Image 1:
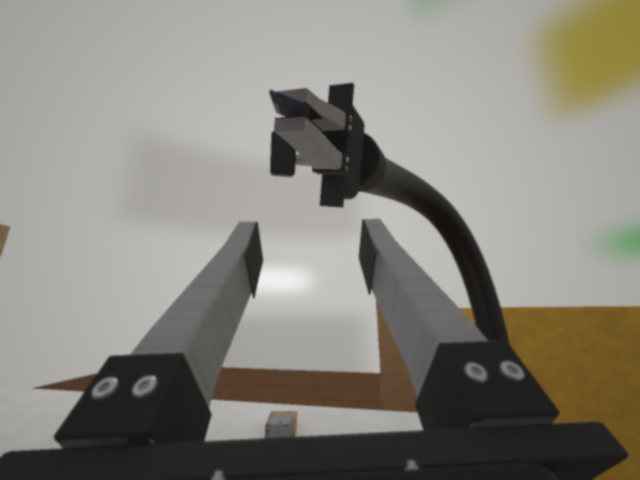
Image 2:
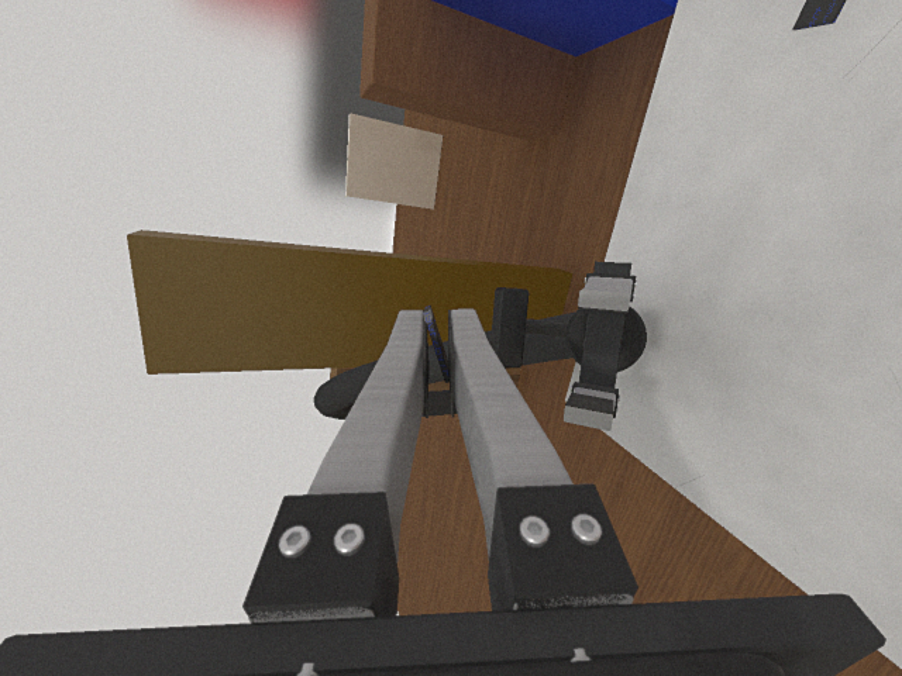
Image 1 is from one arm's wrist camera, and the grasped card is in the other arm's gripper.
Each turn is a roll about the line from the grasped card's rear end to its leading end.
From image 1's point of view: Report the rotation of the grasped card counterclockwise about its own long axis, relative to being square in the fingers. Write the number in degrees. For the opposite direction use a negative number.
-16
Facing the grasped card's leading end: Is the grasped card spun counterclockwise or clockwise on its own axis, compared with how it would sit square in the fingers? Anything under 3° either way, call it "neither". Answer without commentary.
clockwise
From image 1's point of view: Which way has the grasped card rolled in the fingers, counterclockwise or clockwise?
clockwise
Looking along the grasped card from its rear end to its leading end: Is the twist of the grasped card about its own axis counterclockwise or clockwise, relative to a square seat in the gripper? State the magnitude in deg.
16° counterclockwise
